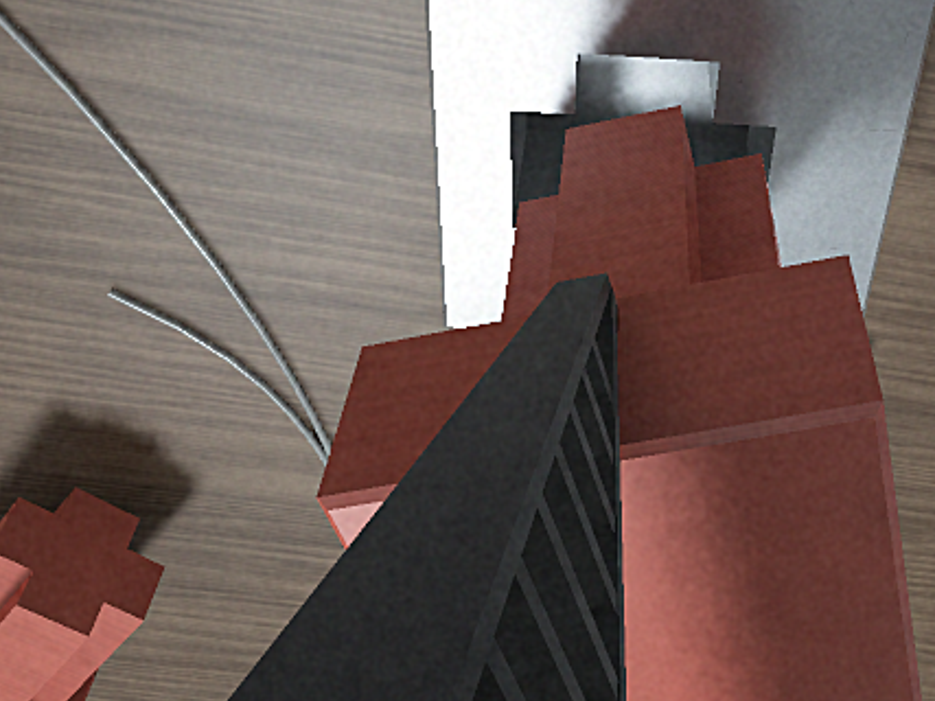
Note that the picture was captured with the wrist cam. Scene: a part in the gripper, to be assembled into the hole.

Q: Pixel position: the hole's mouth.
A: (639, 179)
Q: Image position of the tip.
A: (651, 226)
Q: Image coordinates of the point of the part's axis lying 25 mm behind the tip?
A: (651, 316)
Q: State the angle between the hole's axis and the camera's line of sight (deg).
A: 31
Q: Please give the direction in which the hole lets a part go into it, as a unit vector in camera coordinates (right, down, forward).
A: [0.00, -0.67, 0.74]
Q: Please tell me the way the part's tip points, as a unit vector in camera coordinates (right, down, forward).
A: [0.00, -0.65, 0.76]
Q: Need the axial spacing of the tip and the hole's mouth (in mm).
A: 14.6
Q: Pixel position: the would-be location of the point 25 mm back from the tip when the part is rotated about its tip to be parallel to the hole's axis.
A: (651, 321)
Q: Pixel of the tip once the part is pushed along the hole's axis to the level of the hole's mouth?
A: (651, 179)
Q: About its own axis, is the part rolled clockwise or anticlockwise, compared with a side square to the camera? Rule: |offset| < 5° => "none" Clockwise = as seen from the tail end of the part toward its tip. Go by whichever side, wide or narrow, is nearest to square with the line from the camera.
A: Anticlockwise
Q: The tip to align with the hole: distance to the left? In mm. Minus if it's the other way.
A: +1.9
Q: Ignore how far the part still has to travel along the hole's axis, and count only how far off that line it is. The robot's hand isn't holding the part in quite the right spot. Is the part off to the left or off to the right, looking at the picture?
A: It's off to the right.
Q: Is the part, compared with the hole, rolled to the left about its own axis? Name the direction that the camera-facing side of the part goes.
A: Yes
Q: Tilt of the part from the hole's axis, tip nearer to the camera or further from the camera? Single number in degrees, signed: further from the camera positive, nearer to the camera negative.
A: +2
